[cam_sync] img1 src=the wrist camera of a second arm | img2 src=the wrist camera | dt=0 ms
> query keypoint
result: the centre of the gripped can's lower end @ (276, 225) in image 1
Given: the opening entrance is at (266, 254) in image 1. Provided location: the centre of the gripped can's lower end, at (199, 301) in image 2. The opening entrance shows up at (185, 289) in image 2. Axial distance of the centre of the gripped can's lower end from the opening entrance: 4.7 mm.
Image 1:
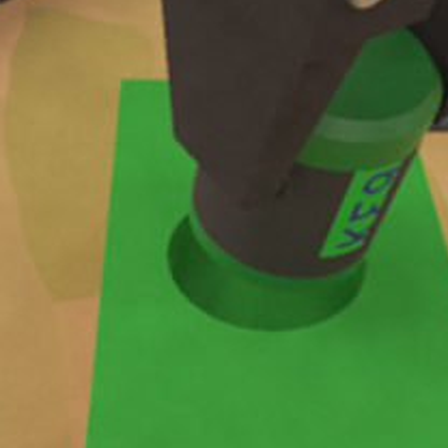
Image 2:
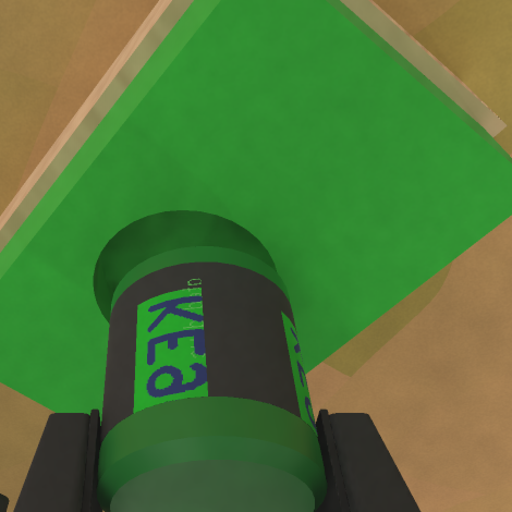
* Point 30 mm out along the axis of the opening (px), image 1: (279, 116)
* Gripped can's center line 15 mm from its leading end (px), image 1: (298, 165)
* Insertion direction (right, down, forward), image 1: [0.00, 0.70, 0.71]
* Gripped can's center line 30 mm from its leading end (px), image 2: (208, 457)
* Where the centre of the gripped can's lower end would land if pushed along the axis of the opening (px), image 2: (199, 286)
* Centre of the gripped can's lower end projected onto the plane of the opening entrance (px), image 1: (274, 244)
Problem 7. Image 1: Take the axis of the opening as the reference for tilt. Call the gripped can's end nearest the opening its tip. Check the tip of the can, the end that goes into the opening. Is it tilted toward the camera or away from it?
Away from it
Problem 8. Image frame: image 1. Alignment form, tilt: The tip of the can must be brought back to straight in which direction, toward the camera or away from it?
The tip must be brought back 4.2° toward the camera.
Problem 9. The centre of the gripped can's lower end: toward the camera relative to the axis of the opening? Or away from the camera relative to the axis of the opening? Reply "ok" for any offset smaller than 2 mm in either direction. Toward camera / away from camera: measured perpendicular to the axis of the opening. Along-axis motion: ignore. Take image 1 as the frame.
Away
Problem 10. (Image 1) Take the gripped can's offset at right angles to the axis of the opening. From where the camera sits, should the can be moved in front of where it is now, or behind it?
in front
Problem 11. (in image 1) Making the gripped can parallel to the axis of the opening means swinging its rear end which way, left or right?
Left
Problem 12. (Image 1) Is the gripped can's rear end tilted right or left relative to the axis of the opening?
Right
